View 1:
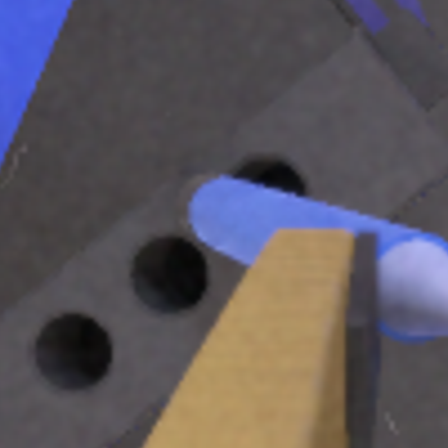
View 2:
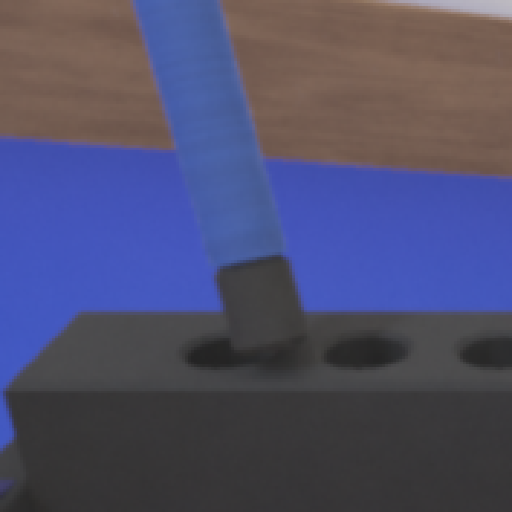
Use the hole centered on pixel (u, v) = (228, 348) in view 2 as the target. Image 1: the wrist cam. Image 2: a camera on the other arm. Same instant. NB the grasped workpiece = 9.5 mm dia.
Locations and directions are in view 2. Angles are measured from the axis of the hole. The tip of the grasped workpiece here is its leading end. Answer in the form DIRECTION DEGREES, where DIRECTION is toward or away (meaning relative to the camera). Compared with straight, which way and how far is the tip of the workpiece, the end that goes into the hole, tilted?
toward 19
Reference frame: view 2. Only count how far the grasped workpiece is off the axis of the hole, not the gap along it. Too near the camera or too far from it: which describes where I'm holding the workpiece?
Too near the camera.
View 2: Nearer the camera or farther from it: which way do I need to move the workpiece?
Farther from it.
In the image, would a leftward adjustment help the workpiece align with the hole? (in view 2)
Yes
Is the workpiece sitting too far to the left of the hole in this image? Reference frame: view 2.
No
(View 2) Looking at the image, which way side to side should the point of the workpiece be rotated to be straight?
Left
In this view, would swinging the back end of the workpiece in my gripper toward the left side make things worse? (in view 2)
Yes
